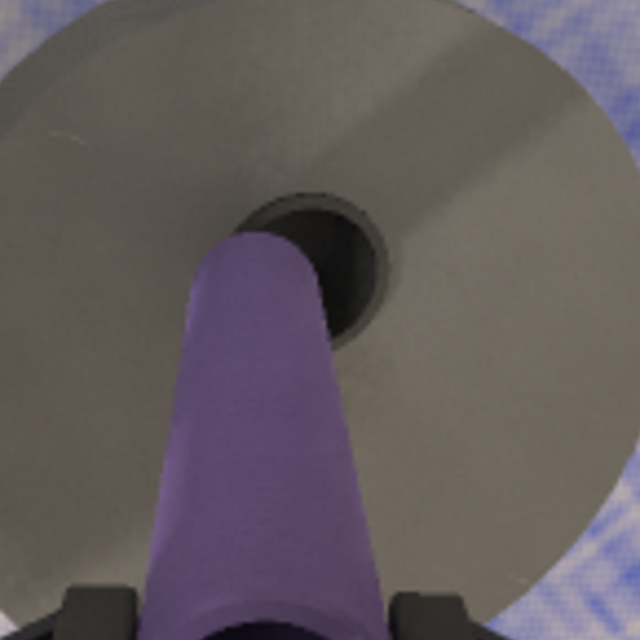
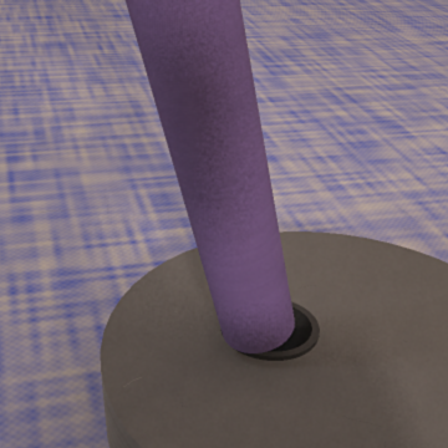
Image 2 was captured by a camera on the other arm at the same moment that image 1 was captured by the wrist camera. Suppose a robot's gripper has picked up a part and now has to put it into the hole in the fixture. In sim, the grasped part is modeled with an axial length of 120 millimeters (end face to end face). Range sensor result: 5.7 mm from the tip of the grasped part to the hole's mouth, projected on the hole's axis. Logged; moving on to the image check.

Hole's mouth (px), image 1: [305, 279]
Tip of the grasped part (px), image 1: [254, 294]
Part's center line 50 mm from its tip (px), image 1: [257, 399]
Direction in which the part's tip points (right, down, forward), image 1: [0.02, -0.27, 0.96]
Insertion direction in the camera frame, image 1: [-0.22, -0.41, 0.89]
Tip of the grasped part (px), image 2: [258, 325]
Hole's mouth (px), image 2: [270, 325]
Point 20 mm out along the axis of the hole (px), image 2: [277, 258]
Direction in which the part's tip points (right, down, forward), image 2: [0.19, 0.65, 0.74]
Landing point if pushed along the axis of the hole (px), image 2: [256, 343]
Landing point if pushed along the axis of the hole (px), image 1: [245, 280]

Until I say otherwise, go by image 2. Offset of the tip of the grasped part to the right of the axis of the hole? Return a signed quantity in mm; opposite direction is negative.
-3

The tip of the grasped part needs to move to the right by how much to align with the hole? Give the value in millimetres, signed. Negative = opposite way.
3

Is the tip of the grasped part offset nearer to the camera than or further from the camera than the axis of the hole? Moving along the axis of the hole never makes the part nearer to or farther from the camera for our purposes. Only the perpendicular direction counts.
Nearer

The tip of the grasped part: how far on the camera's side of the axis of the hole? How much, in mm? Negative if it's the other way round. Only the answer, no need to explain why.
8

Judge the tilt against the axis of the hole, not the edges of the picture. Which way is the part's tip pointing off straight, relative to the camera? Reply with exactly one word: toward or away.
away

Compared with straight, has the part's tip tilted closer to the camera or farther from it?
Farther from the camera.

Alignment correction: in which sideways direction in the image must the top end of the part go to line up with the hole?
Right

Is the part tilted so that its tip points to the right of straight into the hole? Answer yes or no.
yes
